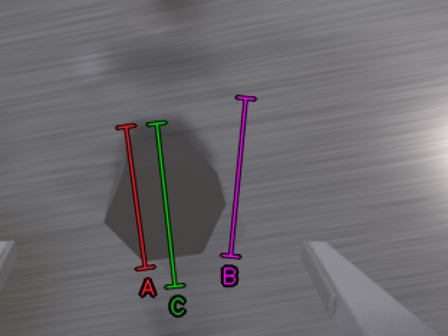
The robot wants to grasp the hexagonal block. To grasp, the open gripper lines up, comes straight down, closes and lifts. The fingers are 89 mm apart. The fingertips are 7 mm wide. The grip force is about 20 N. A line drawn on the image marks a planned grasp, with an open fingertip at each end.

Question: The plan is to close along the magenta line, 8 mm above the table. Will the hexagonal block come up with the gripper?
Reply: No.
